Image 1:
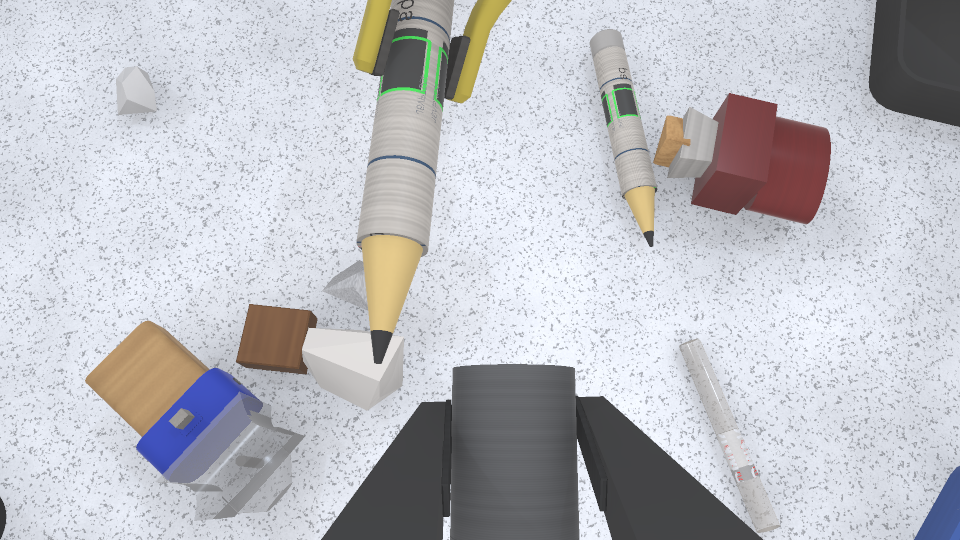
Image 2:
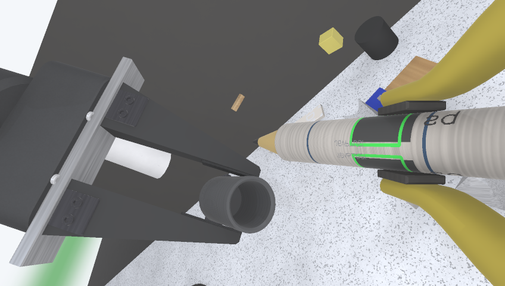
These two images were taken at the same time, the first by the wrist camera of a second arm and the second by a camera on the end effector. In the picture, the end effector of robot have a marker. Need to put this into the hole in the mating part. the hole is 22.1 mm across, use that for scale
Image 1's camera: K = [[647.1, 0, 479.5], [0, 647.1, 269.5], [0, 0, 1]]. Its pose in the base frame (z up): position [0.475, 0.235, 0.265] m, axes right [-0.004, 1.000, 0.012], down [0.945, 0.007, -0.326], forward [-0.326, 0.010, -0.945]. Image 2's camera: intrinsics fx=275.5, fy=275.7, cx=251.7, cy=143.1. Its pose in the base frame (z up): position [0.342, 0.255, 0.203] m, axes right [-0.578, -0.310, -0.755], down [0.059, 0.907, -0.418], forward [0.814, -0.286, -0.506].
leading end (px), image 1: [377, 363]
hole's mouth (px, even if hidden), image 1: [513, 368]
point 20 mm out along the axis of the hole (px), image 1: [512, 278]
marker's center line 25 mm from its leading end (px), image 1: [392, 248]
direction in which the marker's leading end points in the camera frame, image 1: [-0.07, 0.94, -0.34]
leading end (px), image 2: [253, 142]
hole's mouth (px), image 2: [252, 204]
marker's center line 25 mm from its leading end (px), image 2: [288, 142]
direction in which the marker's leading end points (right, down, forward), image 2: [-0.57, -0.01, 0.82]
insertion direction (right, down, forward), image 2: [-0.49, 0.11, 0.87]
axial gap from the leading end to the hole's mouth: 0.3 mm
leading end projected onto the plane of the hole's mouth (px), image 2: [253, 142]
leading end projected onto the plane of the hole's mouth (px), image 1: [377, 364]

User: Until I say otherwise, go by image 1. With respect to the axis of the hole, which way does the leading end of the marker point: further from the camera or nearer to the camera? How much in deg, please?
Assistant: nearer, 7 degrees

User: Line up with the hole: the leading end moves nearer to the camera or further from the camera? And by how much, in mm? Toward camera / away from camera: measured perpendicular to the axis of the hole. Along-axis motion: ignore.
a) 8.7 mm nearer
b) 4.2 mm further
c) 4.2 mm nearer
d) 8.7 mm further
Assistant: d

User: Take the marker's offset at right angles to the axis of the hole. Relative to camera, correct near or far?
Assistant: Far

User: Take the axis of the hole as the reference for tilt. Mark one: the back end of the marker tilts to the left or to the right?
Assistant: right

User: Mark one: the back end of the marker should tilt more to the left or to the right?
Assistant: left

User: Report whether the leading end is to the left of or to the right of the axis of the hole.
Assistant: left

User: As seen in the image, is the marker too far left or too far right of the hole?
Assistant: Too far left

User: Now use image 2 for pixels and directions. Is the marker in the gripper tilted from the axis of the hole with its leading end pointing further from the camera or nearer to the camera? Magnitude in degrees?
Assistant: nearer, 5 degrees

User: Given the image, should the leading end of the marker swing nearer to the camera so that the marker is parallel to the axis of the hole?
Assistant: no
